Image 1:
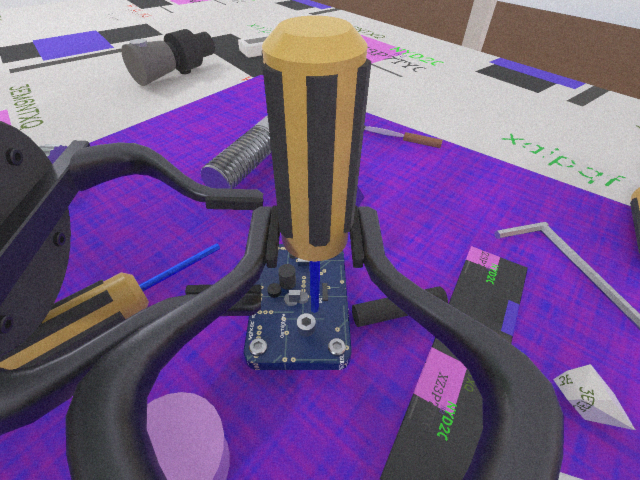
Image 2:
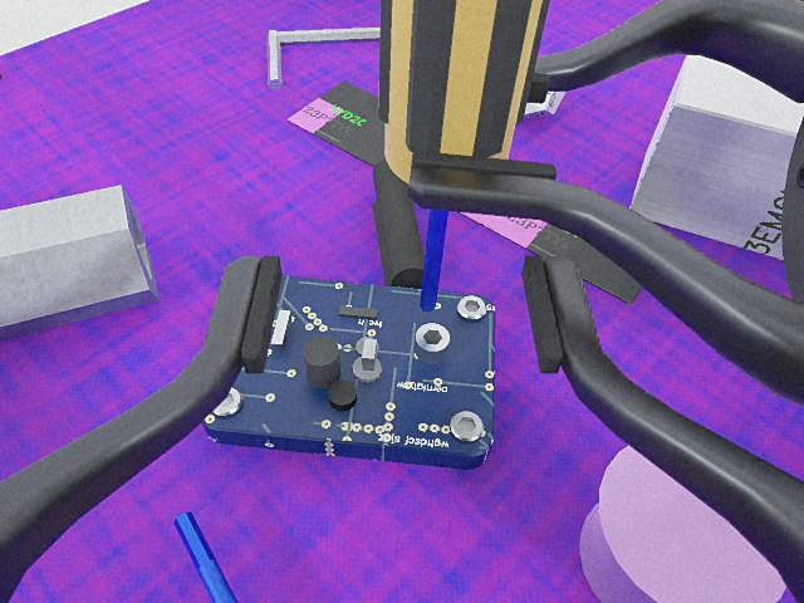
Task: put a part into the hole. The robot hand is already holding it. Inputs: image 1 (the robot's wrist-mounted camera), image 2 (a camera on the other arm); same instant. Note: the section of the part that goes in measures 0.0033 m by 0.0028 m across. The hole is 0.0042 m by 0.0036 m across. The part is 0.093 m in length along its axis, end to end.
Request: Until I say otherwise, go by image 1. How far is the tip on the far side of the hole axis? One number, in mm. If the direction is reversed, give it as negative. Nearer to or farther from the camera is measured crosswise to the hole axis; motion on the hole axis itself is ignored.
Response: 1.6
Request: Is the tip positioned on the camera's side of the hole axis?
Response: no
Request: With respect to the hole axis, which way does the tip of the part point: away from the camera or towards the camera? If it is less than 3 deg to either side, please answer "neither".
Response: neither
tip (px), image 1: (314, 309)
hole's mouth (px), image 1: (306, 321)
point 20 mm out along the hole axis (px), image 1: (305, 290)
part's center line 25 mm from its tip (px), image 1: (314, 267)
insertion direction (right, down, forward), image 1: [0.00, 0.71, 0.70]
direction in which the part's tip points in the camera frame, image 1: [0.00, 0.70, 0.71]
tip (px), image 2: (427, 306)
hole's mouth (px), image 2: (432, 337)
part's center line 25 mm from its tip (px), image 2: (438, 219)
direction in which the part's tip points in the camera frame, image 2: [-0.04, 0.61, 0.79]
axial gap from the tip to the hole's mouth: 5.8 mm
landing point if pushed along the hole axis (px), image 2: (426, 323)
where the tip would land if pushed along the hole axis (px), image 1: (314, 317)
